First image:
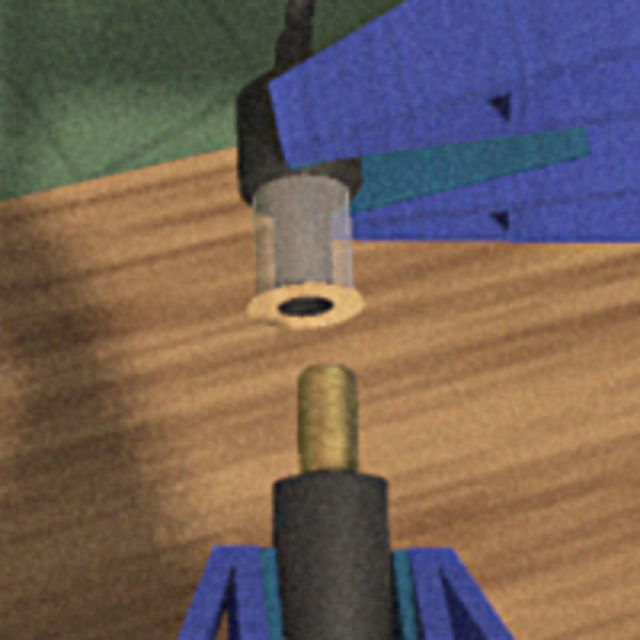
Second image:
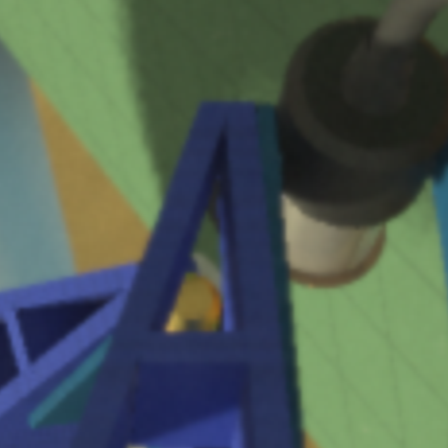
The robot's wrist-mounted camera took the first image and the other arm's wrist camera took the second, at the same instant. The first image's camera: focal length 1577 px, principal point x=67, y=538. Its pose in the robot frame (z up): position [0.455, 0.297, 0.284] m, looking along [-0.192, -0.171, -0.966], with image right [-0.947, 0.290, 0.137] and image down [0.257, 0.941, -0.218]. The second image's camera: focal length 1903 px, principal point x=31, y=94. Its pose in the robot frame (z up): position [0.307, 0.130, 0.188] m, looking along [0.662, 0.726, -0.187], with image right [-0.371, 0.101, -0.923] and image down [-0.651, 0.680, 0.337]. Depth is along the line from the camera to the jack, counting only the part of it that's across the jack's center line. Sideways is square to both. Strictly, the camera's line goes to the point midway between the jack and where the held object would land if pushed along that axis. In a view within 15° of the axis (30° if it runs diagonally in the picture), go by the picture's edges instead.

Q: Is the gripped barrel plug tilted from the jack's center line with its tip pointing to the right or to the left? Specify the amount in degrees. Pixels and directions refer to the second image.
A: 2 deg left
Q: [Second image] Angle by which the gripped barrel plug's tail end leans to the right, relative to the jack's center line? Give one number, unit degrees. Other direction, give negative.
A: 2
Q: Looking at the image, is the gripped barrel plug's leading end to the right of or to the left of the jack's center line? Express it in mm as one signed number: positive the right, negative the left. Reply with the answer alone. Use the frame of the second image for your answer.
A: -8.0
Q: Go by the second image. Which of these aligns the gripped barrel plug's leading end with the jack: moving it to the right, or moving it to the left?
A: right
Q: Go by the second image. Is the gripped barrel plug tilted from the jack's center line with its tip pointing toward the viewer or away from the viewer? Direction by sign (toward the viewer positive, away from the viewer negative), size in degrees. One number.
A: 3
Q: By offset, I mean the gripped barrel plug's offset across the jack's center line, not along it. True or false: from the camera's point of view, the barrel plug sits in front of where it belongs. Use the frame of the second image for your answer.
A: True
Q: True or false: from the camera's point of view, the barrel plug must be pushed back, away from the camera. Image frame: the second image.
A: True
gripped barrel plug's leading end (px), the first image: x=326, y=368
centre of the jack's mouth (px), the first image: x=305, y=306
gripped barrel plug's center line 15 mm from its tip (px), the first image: x=330, y=527
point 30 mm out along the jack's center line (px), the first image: x=318, y=599
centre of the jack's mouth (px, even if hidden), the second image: x=317, y=223
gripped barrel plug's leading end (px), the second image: x=190, y=298
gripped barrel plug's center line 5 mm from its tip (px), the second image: x=186, y=318
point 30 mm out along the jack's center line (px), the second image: x=265, y=352
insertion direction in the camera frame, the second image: [0.04, -0.47, -0.88]
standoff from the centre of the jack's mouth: 10.3 mm
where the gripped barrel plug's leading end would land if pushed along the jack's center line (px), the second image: x=204, y=251
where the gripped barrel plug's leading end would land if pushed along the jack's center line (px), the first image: x=321, y=265
